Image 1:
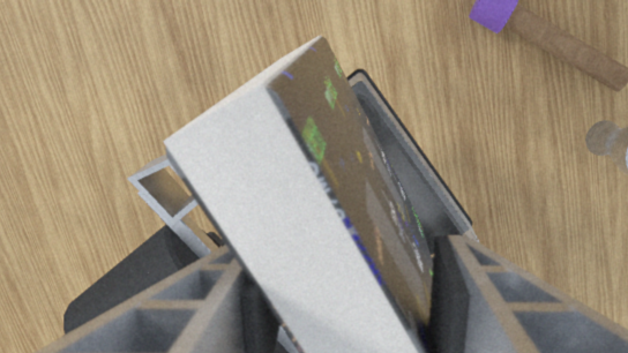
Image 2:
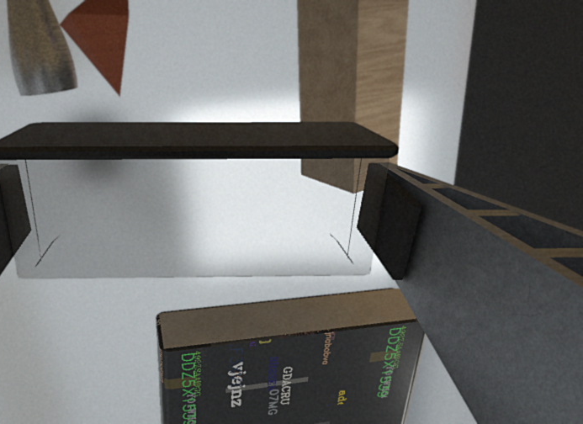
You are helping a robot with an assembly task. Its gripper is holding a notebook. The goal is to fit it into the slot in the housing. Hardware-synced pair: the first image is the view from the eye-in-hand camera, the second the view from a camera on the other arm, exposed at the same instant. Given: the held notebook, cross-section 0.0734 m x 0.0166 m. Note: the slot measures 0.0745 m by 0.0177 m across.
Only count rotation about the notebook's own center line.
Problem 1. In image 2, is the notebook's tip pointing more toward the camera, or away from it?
toward

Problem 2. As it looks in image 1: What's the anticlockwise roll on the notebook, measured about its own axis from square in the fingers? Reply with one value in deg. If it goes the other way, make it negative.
+29
